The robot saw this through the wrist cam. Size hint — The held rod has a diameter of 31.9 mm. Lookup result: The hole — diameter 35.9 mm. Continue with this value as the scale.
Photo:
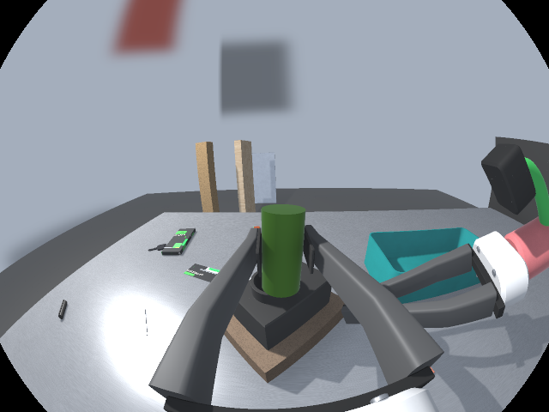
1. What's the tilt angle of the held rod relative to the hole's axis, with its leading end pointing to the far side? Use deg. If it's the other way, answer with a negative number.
-5
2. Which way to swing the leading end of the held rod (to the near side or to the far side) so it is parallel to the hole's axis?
far side
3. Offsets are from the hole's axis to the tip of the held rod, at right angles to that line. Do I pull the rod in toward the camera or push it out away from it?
Push it out away from the camera, 11 mm.
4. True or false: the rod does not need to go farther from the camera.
False
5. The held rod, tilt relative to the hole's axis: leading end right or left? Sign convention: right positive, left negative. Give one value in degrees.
-3
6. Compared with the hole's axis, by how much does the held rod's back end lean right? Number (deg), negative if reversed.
3
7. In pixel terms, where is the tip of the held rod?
(280,285)
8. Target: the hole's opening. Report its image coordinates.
(273,279)
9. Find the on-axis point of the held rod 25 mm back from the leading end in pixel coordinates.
(281,260)
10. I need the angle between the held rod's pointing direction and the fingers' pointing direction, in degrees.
95
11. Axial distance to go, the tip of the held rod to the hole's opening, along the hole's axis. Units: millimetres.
2 mm
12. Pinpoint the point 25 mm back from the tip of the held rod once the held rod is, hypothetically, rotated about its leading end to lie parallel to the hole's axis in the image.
(280,261)
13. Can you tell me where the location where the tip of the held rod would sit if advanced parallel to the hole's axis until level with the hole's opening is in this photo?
(280,287)
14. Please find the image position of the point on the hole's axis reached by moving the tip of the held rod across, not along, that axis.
(273,278)
